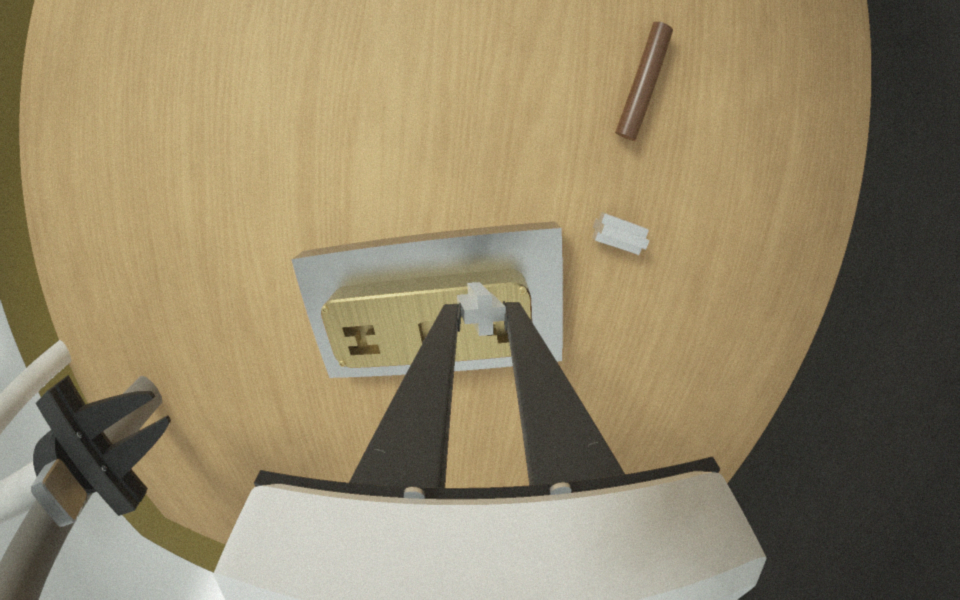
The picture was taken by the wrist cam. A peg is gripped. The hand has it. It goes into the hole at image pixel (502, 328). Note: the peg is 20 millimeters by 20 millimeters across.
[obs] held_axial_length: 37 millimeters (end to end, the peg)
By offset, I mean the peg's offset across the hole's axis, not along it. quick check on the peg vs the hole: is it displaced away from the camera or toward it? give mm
toward the camera, 28.7 mm

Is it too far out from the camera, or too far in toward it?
Too far in toward the camera, 28.7 mm.

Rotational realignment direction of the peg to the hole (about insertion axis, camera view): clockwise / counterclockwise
counterclockwise

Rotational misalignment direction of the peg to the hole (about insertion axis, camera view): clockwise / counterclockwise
clockwise

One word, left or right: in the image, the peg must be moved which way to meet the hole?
right

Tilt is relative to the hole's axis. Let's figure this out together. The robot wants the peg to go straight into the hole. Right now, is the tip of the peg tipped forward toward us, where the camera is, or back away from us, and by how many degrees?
Back away from us, 12 degrees.

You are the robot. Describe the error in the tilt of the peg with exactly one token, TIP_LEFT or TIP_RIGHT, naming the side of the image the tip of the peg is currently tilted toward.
TIP_LEFT
